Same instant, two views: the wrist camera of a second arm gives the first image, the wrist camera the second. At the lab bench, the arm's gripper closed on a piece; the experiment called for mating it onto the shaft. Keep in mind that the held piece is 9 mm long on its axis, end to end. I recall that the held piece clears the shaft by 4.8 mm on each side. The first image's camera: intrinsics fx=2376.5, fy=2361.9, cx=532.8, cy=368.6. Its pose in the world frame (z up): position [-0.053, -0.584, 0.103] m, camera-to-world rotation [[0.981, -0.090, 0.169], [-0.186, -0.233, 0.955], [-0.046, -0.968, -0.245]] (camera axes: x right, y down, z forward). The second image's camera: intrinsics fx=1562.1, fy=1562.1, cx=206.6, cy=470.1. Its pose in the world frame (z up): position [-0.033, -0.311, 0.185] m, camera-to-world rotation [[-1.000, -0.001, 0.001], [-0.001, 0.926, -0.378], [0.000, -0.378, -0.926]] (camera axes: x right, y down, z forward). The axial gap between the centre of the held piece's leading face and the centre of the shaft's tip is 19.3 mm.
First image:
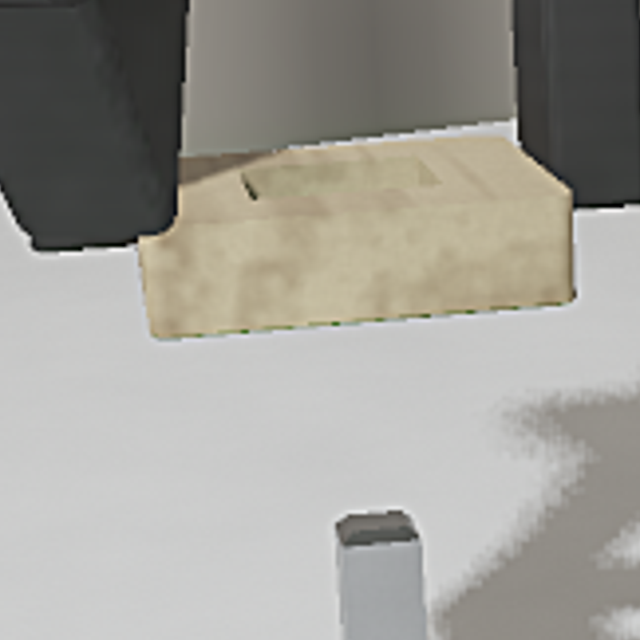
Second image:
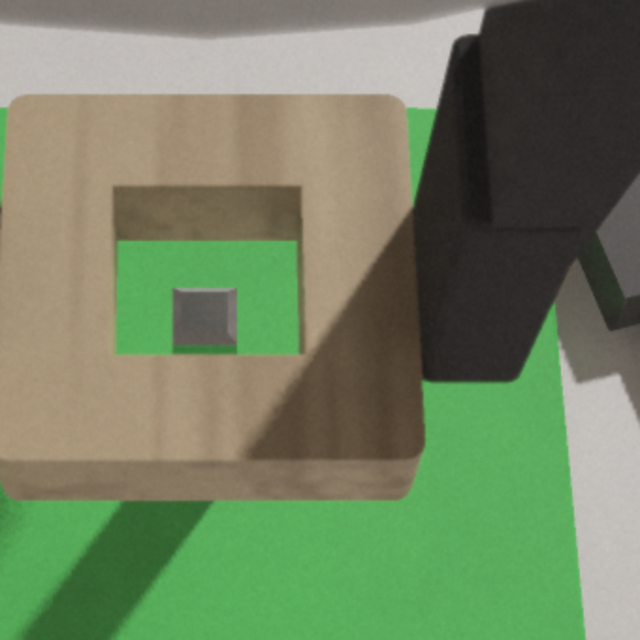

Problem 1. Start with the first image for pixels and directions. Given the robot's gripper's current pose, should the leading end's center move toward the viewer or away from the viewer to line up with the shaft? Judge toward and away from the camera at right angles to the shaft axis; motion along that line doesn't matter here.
Toward
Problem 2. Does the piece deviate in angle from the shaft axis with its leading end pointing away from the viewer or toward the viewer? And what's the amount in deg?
0 degrees
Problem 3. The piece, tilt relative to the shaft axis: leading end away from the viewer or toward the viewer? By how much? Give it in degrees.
0 degrees
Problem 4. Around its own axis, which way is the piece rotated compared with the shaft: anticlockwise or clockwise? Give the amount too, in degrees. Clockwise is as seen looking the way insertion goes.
0 degrees
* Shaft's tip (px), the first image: (376, 520)
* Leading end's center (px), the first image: (344, 279)
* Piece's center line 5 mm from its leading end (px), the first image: (340, 225)
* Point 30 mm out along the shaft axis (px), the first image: (353, 181)
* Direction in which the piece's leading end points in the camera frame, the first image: [0.05, 0.97, 0.25]
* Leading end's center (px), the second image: (207, 319)
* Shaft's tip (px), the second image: (204, 311)
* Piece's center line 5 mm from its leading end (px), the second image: (207, 292)
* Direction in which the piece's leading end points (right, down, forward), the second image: [0.00, 0.38, 0.92]
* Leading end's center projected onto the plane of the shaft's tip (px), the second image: (207, 408)
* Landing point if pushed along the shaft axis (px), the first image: (358, 485)
